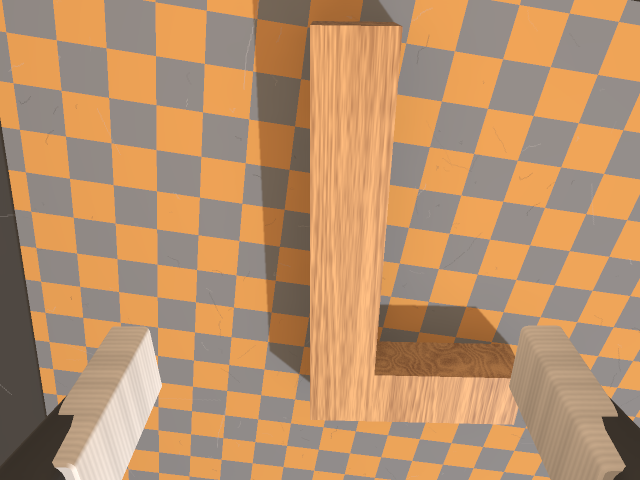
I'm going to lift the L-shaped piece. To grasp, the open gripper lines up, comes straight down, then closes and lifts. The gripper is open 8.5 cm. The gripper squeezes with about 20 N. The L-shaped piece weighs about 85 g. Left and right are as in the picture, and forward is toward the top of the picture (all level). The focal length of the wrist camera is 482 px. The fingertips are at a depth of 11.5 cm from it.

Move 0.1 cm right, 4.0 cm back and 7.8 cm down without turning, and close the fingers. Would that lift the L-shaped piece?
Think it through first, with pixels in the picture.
Open fingertips: (232, 304) and (434, 304)
Their height above the table: 1.2 cm
Way in: clear.
The fingers overlap it by 1.1 cm from their tips.
Width at the pads: 2.7 cm
Once gripped, the pads press on it head-on.
Weight: about 85 g
Center of mass: (375, 291), 1.5 cm horizontally from the middle of where it's gripped
The pads can hold that.
Answer: Yes

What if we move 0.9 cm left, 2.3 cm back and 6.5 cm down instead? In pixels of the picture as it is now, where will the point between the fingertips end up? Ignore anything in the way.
(307, 289)

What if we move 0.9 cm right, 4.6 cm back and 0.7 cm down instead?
(361, 464)

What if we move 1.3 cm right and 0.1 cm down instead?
(388, 355)
